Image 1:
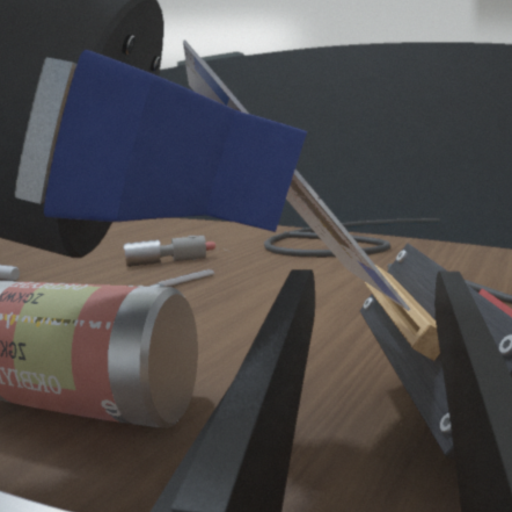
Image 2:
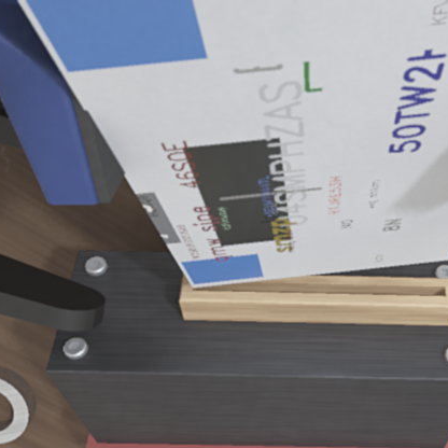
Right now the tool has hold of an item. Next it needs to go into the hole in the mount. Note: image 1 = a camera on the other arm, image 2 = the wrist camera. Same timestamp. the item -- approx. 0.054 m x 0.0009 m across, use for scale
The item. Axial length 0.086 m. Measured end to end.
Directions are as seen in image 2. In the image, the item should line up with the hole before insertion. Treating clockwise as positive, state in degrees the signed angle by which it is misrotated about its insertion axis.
-7°
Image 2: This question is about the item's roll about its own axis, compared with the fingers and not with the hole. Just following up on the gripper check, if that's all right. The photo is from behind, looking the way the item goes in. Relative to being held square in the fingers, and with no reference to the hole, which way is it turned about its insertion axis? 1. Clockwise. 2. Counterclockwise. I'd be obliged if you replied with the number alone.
2
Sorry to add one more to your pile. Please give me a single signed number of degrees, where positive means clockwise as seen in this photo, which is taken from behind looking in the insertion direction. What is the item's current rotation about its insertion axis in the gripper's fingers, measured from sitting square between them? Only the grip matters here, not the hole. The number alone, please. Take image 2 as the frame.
-7
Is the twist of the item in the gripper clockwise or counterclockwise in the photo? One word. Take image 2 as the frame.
counterclockwise
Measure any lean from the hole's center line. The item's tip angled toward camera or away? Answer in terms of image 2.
away
